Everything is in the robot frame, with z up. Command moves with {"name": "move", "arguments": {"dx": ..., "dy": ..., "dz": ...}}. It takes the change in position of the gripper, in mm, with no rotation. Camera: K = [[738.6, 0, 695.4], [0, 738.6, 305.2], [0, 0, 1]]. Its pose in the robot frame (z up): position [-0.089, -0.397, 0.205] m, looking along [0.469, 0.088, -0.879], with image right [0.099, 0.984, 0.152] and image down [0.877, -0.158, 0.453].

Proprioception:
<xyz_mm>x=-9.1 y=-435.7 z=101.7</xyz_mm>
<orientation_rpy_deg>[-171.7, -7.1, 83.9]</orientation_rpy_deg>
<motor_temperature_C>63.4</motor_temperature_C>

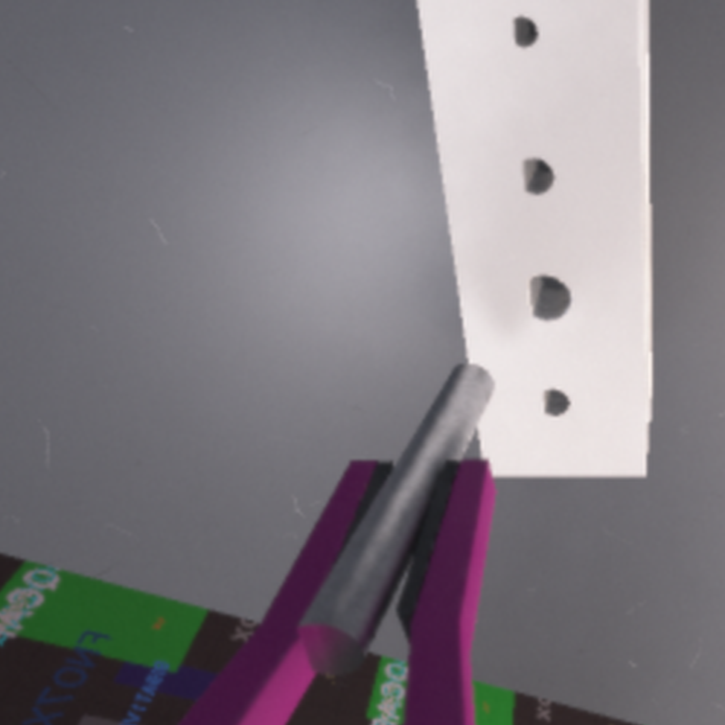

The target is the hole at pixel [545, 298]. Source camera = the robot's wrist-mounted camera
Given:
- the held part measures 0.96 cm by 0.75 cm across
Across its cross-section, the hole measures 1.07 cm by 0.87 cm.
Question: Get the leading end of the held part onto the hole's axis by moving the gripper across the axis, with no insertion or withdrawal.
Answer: {"name": "move", "arguments": {"dx": -9.3, "dy": 14.2, "dz": 1.6}}
